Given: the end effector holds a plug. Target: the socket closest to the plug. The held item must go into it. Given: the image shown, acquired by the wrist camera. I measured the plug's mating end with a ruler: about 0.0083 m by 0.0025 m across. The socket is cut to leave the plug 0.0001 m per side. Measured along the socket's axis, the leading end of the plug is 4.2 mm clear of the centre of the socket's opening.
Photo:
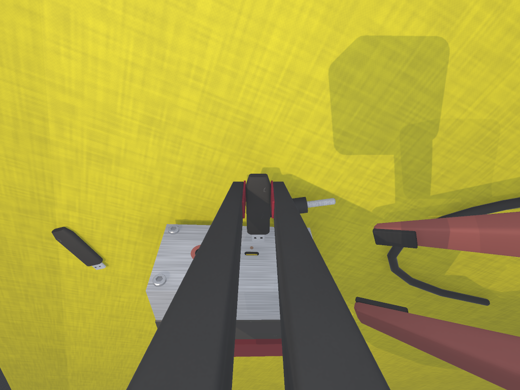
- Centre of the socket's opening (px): (251, 253)
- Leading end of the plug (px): (258, 240)
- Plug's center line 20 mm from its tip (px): (258, 214)
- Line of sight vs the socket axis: 38°
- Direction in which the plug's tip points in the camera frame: [0.00, 0.82, 0.57]
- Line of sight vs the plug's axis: 45°
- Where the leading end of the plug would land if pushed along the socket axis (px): (257, 245)
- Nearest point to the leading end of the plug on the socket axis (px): (252, 249)

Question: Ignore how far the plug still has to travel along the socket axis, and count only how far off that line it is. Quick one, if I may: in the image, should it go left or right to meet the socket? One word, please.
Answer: left

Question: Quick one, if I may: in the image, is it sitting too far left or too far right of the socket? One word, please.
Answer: right

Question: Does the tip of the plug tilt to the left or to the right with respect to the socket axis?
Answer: Right

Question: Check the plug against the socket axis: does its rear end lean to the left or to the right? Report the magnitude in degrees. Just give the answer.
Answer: 5° left

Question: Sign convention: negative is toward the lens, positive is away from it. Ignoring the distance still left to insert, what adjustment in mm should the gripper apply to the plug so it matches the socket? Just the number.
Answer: -6.9

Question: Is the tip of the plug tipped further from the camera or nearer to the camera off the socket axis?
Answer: Nearer

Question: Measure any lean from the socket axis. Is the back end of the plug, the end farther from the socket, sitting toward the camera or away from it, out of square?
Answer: Away from it
